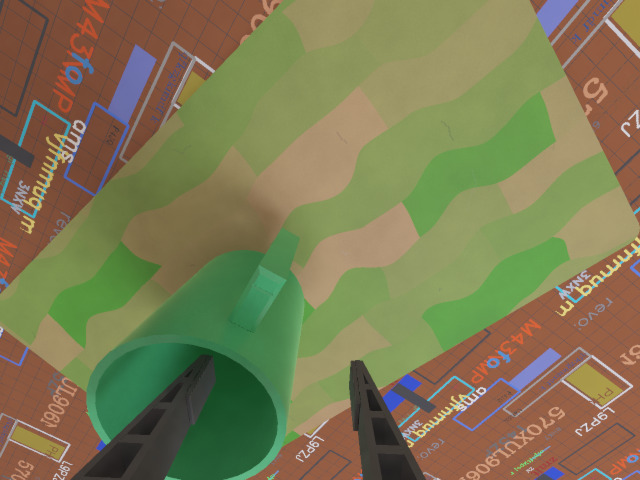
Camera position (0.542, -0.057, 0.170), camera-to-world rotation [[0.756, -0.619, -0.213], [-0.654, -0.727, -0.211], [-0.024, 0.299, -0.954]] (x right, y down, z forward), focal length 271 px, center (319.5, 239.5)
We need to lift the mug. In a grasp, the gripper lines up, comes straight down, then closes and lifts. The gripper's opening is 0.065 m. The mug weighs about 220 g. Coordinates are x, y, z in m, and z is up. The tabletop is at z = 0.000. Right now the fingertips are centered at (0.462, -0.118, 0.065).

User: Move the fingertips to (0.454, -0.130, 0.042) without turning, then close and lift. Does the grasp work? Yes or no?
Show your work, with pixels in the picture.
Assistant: Open fingertips: (236, 357) and (349, 361)
Their height above the table: 0.042 m
Way in: clear.
The fingers overlap it by 0.047 m from their tips.
Width at the pads: 0.007 m
Once gripped, the pads press on it head-on.
Weight: about 220 g
Center of mass: (235, 329), 0.037 m horizontally from the middle of where it's gripped
The pads can hold that.
Answer: Yes

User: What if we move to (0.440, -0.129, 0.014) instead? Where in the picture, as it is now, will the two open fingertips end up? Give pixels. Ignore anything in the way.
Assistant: (234, 338) and (328, 341)

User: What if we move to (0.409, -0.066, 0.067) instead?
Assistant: (57, 359) and (193, 364)
